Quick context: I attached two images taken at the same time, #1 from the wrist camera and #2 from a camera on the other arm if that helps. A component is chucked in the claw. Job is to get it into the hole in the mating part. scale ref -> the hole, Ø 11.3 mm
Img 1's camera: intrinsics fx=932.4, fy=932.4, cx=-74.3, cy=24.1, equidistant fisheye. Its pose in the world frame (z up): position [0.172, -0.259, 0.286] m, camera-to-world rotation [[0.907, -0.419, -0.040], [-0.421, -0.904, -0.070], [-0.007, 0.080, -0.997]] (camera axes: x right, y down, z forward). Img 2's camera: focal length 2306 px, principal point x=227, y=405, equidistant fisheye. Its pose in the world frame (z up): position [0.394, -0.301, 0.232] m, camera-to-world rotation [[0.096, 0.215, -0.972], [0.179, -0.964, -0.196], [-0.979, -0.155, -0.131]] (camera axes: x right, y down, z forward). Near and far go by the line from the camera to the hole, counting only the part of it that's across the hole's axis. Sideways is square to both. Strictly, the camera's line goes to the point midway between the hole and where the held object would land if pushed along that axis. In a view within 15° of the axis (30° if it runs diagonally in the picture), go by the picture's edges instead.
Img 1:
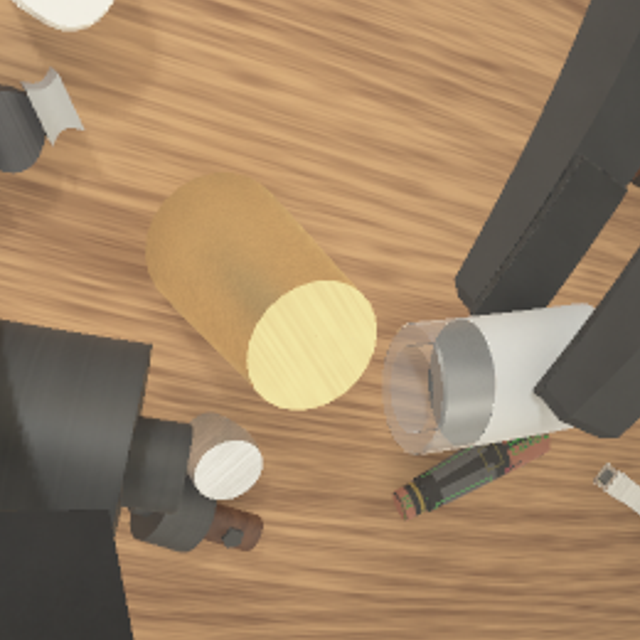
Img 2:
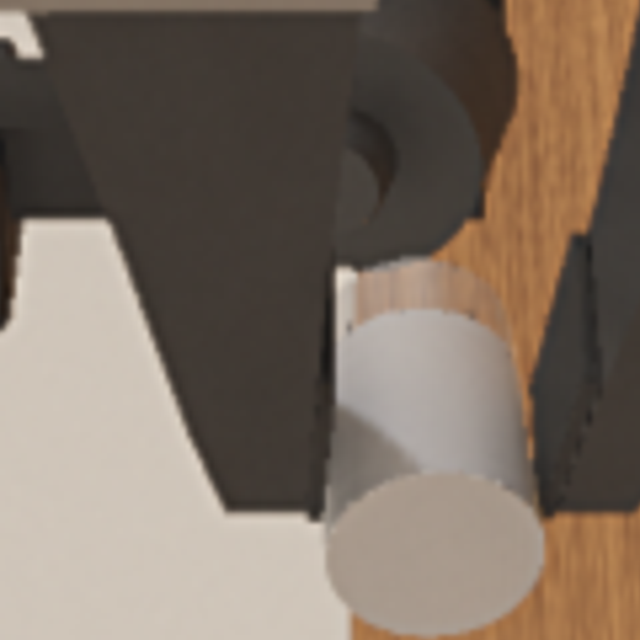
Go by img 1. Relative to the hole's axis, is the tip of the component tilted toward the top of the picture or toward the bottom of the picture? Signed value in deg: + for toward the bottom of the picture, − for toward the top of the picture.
12

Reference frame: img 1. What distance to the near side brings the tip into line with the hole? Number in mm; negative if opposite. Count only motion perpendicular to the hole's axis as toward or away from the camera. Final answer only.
-2

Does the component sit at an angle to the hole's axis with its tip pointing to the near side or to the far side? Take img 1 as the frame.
near side

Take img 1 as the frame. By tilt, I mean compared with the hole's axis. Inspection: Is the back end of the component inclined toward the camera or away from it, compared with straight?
The back end is inclined 14° away from the camera.
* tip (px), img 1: x=185, y=469
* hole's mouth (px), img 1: x=410, y=389
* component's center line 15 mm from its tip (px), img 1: x=56, y=448
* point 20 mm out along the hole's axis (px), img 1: x=264, y=403
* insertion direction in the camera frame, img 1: [1.00, 0.02, -0.01]
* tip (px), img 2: x=327, y=187
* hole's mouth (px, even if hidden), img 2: x=412, y=337
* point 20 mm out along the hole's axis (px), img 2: x=398, y=208
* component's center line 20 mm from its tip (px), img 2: x=380, y=89
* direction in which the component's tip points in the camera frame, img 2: [-0.31, 0.58, -0.75]
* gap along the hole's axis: 30 mm
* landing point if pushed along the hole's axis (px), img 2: x=340, y=377
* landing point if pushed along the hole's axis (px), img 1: x=419, y=446
